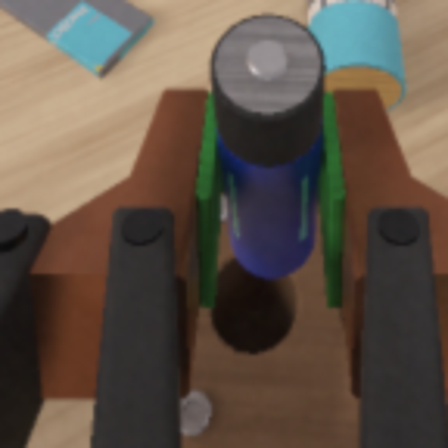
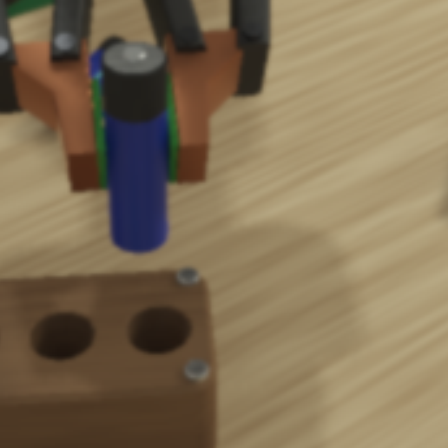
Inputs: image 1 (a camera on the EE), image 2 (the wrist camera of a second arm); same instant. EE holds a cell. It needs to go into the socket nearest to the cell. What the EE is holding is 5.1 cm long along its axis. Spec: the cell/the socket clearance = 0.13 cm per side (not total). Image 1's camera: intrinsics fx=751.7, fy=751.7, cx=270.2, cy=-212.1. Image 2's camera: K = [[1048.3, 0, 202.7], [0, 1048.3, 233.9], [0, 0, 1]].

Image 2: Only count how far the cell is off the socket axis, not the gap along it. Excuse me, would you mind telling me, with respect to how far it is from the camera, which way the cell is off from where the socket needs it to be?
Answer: Too far from the camera

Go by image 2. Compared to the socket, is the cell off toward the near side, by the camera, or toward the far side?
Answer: Toward the far side, 1 mm.

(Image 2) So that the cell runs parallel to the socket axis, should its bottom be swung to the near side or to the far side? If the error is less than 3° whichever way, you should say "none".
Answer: none

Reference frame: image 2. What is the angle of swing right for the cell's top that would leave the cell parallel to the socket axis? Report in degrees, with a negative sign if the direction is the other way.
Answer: -1
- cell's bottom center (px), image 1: (272, 230)
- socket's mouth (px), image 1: (253, 299)
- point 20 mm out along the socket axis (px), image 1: (253, 255)
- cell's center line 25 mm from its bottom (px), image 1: (270, 158)
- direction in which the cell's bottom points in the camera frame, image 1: [0.01, 0.78, 0.63]
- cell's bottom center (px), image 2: (139, 235)
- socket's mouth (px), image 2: (158, 328)
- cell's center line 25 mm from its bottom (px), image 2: (136, 152)
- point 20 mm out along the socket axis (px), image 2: (155, 275)
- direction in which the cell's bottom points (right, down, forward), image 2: [-0.02, 0.76, 0.65]
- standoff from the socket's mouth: 33 mm
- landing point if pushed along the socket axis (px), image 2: (145, 326)
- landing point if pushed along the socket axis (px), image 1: (270, 306)

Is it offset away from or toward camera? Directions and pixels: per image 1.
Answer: Toward

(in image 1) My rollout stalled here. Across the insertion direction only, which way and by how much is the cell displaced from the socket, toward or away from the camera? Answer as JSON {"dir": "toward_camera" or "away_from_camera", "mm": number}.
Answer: {"dir": "toward_camera", "mm": 1}
